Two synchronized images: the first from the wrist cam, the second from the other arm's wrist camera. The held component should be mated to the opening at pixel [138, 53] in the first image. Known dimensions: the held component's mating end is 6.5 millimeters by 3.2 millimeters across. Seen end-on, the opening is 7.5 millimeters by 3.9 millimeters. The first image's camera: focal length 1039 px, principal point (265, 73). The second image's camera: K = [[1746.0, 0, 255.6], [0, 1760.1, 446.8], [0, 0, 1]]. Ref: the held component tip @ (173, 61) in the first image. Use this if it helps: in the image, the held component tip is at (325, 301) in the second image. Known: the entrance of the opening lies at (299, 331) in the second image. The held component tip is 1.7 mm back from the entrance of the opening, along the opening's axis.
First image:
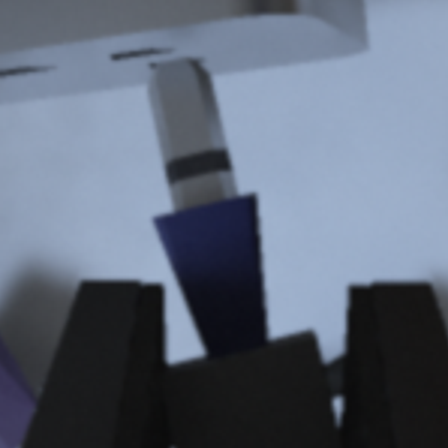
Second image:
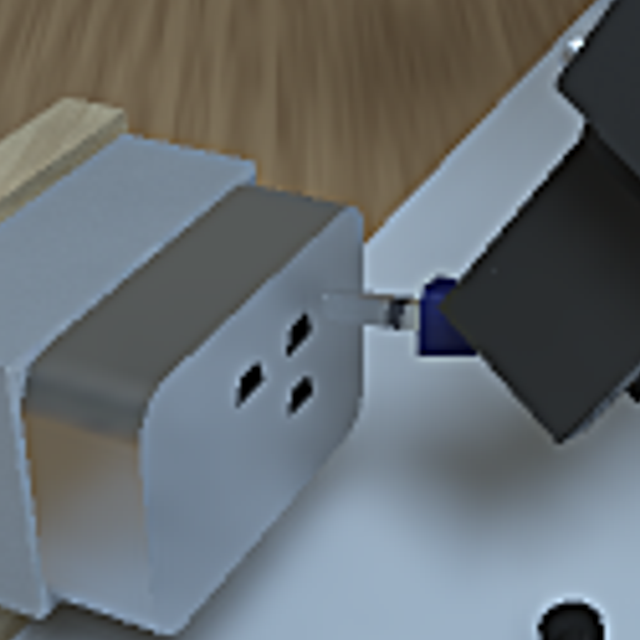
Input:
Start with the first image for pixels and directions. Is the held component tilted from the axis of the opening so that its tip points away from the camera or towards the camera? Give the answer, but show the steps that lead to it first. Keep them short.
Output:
If it were straight, the held component would be seen about 82° from end-on
It's seen about 78° from end-on
Its tail end leans 82 - 78 = 4° towards the camera, so its tip points away from the camera
Final answer: Away

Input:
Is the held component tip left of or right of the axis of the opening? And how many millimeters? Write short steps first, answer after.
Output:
Tip at (173, 61), opening at (138, 53)
Gap along the axis ≈ 1.7 mm
Pushed straight in, it lands at (171, 44)
Its miss has a component of 34.3 px right
Scale that way ≈ 10.12 px/mm
Offset = 34.3 / 10.12 = 3.4 mm
Final answer: Right, 3.4 mm

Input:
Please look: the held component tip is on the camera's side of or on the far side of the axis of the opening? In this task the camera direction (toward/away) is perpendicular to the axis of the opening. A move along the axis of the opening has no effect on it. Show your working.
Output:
The first image: tip at (173, 61), opening at (138, 53)
The second image: tip at (325, 301), opening at (299, 331)
Let g be the gap along the axis, d the offset away from the first image's camera, and s the offset to the right in the first image
s ≈ 3.4 mm
In the first image it looks 1.1 mm out along the axis: 0.99 g + 0.14 d = 1.1
In the second image it looks -4.7 mm across the axis (down is positive): 0.98 d - 0.22 s = -4.7
Solving: g = 1.7 mm, d = -4.0 mm
Final answer: Camera's side

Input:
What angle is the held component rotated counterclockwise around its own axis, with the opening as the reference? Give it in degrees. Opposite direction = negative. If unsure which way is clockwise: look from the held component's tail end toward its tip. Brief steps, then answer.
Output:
Across its tip, its midline runs from (152, 66) to (193, 57)
Matched to the opening, that would run from (154, 67) to (192, 56)
So it's rolled about 17° clockwise
Final answer: -17

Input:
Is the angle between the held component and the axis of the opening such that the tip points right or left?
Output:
Left

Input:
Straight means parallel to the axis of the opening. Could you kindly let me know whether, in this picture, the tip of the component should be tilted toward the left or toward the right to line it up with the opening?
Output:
The tip should be tilted toward the right.
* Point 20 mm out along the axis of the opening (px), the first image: (155, 253)
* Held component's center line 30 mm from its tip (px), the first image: (244, 372)
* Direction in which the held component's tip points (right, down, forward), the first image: [-0.23, -0.96, 0.18]
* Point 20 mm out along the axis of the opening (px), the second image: (434, 366)
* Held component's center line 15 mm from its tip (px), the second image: (432, 315)
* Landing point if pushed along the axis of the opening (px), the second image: (314, 298)
